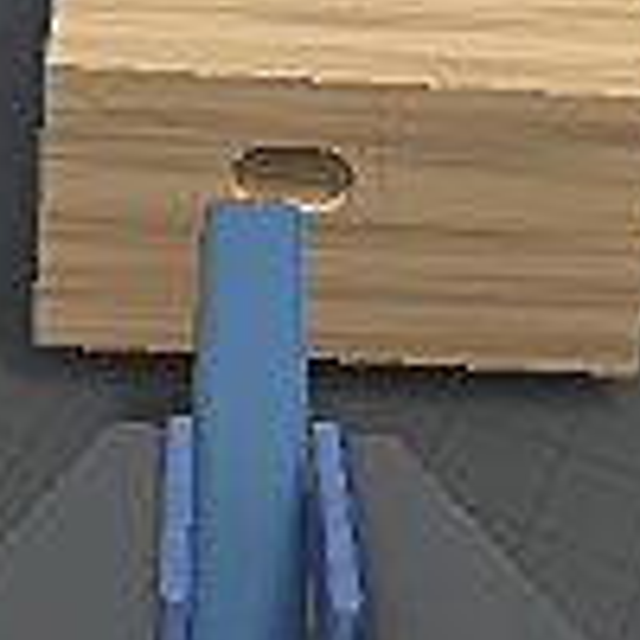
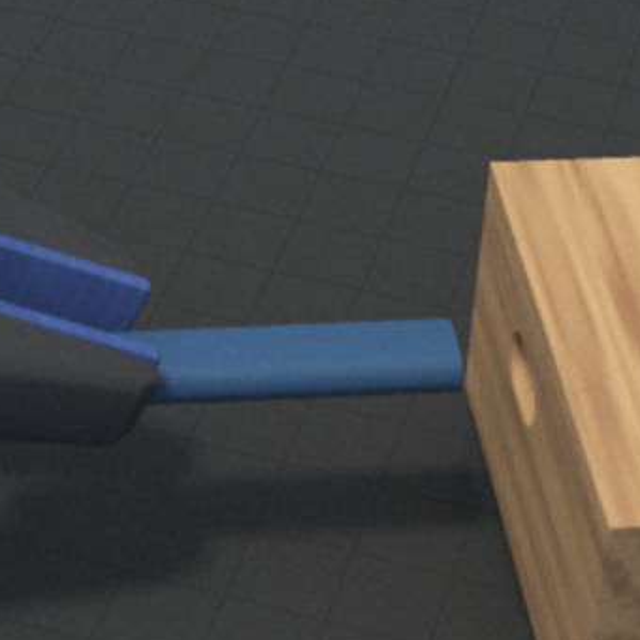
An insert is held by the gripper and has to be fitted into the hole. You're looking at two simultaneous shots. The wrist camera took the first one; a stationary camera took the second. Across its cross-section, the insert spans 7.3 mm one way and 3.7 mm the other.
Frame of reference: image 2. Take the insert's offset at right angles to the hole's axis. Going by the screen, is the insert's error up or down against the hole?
The error is up on the screen.
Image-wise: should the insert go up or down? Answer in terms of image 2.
Down
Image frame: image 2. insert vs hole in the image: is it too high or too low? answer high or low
high
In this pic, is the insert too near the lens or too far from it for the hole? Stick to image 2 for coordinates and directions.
Too far
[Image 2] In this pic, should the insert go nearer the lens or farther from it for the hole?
Nearer
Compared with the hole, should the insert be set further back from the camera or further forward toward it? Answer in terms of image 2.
Further forward
